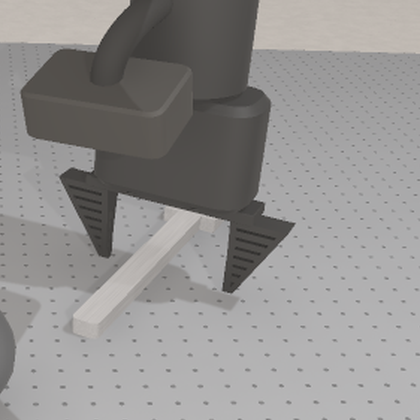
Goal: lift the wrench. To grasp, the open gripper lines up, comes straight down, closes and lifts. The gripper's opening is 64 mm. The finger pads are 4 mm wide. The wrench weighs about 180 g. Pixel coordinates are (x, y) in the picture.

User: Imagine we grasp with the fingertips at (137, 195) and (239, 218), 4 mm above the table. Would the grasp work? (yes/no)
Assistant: yes
